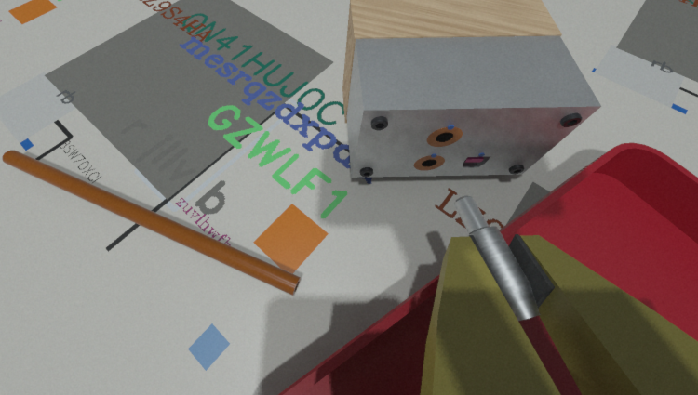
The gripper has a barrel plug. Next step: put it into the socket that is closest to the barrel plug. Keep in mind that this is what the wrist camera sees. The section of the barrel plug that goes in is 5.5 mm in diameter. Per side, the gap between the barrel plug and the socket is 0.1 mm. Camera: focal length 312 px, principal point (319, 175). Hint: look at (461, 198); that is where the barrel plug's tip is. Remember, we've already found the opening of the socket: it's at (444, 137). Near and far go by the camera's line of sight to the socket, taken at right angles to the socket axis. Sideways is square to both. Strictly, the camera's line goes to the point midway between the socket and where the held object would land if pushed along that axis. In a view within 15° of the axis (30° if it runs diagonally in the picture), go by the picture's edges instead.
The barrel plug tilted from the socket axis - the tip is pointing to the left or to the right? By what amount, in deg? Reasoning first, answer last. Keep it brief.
Tip at (461, 198)
30 mm back along its center line: (519, 305)
If it were straight, that would be at (490, 309)
The difference has a component of 30.1 px to the right
At about 4.59 px/mm, that's 30.1 / 4.59 = 6.6 mm
Its tail end leans asin(6.6 / 30) = 13° that way, so its tip points to the left
Answer: 13 deg left
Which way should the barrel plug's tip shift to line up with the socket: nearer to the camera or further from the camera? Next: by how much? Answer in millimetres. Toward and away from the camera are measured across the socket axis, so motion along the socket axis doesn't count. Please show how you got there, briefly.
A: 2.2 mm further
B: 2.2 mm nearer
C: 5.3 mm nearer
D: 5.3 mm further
Tip at (461, 198), socket at (444, 137)
Gap along the axis ≈ 23.6 mm
Pushed straight in, it lands at (444, 133)
Its miss has a component of 3.5 px nearer to the camera
Scale that way ≈ 1.62 px/mm
Offset = 3.5 / 1.62 = 2.2 mm
Answer: A
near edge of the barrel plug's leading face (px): (461, 196)
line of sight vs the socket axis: 58 deg
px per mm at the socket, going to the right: 3.2
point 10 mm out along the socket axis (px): (451, 162)
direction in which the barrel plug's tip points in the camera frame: [-0.24, -0.83, 0.51]
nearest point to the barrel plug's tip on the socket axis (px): (461, 201)
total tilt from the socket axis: 13 deg
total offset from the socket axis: 2.2 mm
